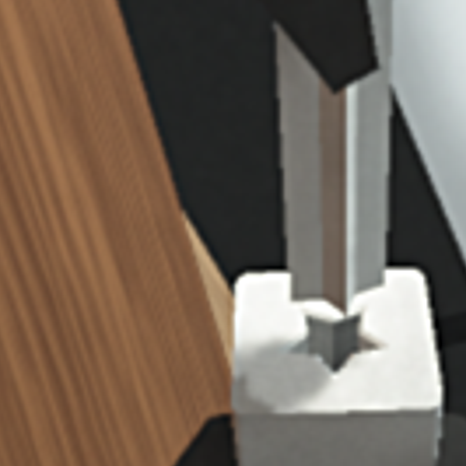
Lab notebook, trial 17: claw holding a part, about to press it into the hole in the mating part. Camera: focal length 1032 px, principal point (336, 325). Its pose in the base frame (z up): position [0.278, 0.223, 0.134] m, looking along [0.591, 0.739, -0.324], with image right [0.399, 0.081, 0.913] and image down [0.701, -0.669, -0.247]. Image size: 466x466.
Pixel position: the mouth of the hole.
(333, 336)

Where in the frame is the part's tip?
(333, 284)

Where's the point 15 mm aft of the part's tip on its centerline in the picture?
(332, 169)

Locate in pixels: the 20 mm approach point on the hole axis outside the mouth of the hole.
(331, 195)

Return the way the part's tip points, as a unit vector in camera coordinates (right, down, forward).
[0.01, 0.74, 0.67]

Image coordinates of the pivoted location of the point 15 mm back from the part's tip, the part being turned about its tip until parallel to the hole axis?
(332, 169)

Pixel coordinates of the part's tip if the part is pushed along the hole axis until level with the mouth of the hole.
(334, 345)

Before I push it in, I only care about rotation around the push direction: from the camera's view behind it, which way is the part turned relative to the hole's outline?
Counterclockwise

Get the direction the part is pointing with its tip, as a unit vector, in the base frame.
[0.92, 0.00, -0.39]

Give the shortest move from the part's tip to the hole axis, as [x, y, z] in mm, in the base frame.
[-0.1, 1.6, -0.2]

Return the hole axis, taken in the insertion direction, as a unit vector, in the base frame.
[0.92, 0.00, -0.39]

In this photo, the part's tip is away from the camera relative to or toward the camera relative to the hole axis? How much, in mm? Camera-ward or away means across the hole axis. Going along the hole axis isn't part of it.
1.6 mm toward

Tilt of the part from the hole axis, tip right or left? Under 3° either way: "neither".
neither
